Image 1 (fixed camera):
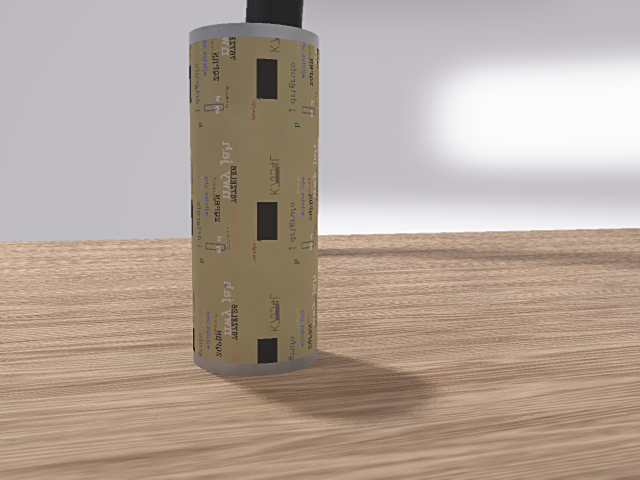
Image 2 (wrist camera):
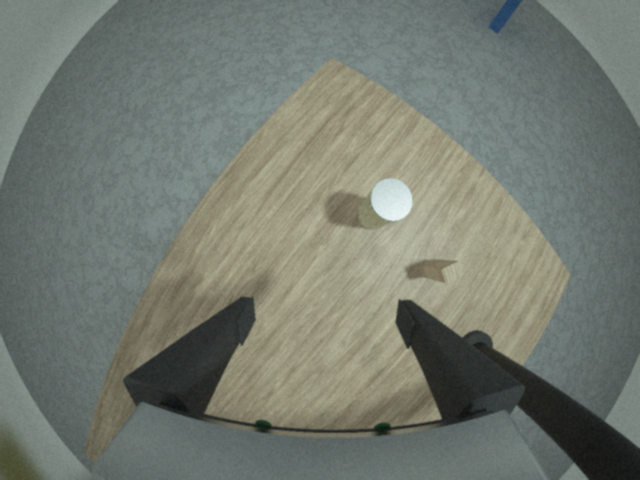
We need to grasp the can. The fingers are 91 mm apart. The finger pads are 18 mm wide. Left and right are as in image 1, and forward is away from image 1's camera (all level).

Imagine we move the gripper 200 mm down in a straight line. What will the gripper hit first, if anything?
Nothing
